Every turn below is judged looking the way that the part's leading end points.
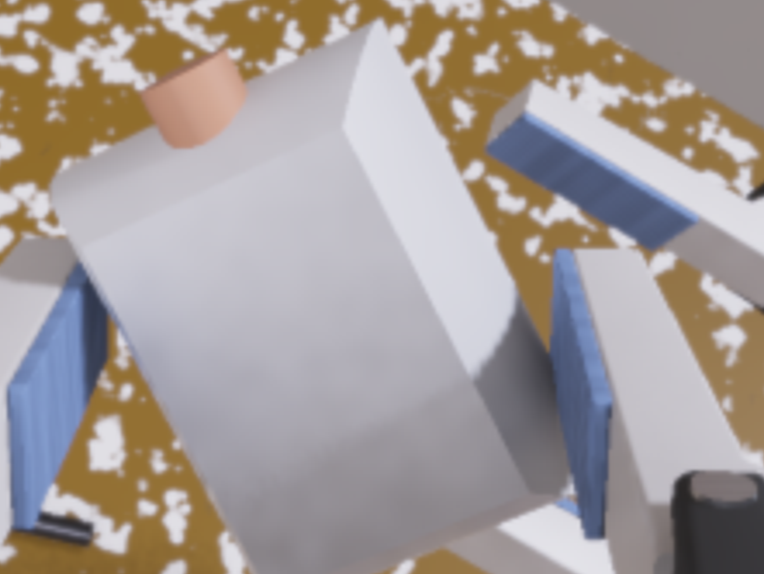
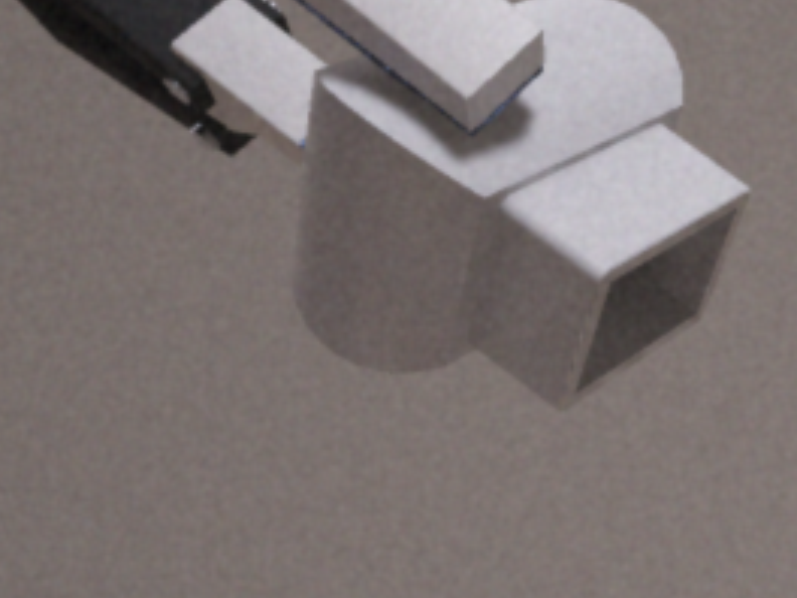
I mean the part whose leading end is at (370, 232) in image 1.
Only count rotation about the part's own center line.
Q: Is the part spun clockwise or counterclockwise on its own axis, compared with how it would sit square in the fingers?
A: counterclockwise
